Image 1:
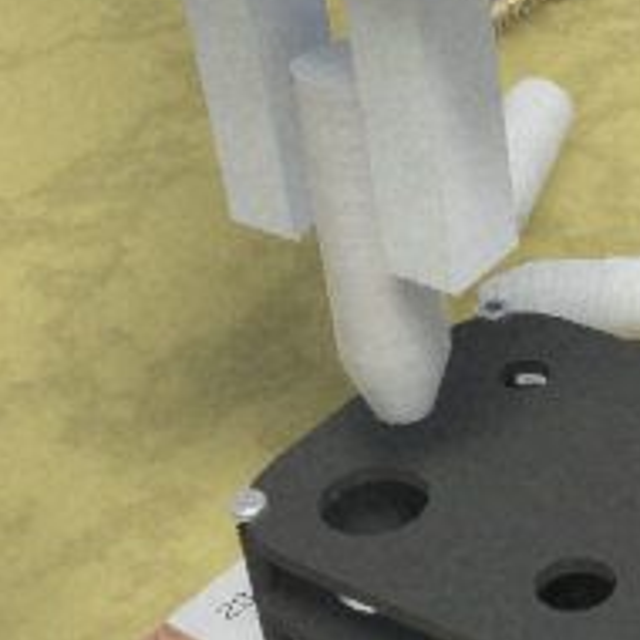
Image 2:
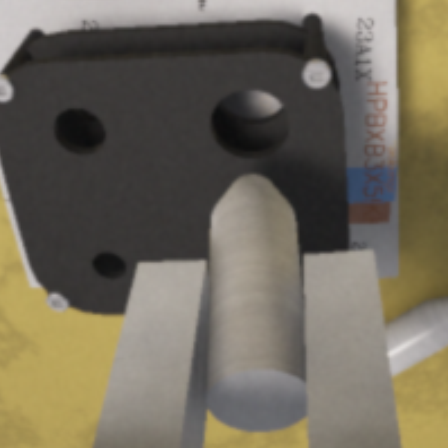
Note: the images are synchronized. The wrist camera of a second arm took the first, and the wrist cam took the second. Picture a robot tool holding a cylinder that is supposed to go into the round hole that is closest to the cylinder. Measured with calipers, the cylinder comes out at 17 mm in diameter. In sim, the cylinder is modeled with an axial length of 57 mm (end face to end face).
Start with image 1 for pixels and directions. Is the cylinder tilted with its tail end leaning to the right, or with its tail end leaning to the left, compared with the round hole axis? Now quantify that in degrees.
right, 1°
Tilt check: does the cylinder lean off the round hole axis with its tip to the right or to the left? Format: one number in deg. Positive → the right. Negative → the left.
-1
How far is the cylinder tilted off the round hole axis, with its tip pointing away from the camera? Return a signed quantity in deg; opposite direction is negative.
-4
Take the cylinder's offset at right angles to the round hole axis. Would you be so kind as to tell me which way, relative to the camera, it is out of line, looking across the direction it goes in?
Away from the camera
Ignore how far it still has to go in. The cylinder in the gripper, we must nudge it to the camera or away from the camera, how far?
To the camera, 6.8 mm.
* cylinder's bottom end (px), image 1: [404, 407]
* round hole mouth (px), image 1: [373, 499]
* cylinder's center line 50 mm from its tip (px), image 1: [357, 104]
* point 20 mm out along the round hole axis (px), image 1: [354, 395]
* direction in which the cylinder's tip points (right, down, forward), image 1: [0.06, 0.81, 0.58]
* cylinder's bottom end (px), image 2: [252, 191]
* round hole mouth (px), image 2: [249, 125]
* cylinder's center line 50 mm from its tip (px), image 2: [258, 372]
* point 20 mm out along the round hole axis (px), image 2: [246, 175]
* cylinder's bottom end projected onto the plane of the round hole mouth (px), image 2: [254, 162]
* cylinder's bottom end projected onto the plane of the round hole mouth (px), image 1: [413, 466]
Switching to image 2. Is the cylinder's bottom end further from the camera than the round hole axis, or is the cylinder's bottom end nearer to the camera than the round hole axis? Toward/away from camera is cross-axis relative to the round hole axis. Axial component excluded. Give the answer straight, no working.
further
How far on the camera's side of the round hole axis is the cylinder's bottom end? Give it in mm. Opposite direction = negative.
-9.7
